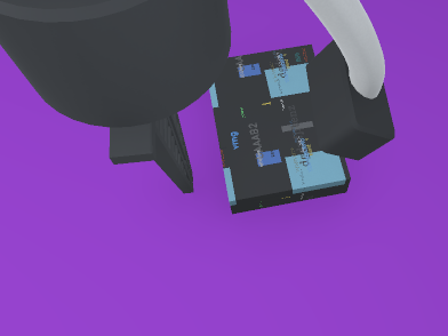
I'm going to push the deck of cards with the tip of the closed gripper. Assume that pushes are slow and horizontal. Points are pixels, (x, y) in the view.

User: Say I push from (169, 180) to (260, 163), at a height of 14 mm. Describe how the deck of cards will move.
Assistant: It slides, and turns counterclockwise by about 15° (seen from above).
